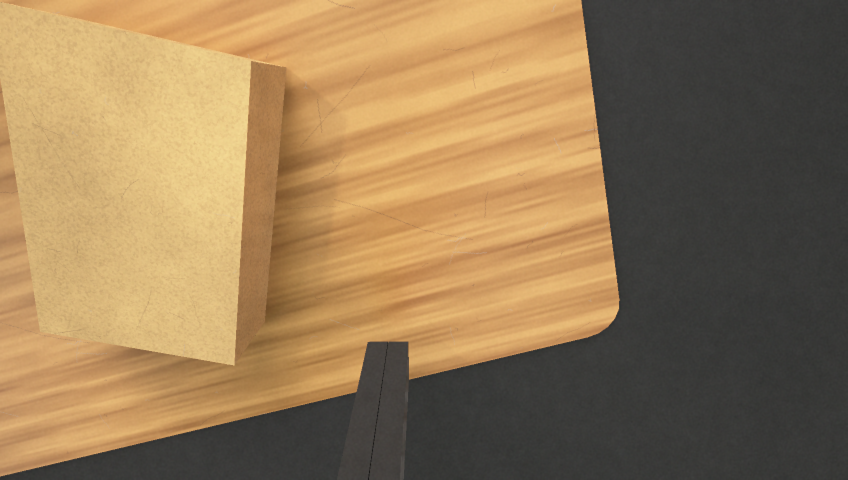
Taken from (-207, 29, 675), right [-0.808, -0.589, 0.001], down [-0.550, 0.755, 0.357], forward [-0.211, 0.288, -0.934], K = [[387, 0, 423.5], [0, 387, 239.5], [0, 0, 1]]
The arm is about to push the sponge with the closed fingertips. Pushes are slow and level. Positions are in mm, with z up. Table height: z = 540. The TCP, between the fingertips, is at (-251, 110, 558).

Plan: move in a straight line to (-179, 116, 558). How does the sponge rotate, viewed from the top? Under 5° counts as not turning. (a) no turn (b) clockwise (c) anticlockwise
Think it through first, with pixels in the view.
The push goes from (388, 358) to (200, 264).
In the view, it goes mostly left.
The center of mass is at (161, 201). Projected to the push's height, it's at (152, 205).
The push's line passes below the center of mass.
Pushing left, below the center of mass, turns it clockwise.
Answer: b
